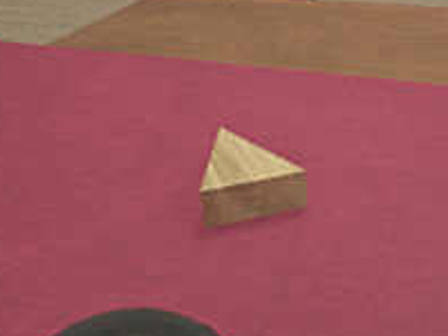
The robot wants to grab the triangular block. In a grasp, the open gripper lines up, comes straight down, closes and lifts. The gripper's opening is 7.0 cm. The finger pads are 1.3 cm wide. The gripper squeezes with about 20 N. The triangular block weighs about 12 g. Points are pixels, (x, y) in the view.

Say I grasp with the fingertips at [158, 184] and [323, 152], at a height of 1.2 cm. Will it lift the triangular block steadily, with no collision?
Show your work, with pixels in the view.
Way in: clear.
The fingers overlap it by 0.5 cm from their tips.
Width at the pads: 3.0 cm
Once gripped, the pads press on it about 20° from head-on.
Weight: about 12 g
Center of mass: [244, 178], 0.2 cm horizontally from the middle of where it's gripped
The pads can hold that.
Answer: Yes.
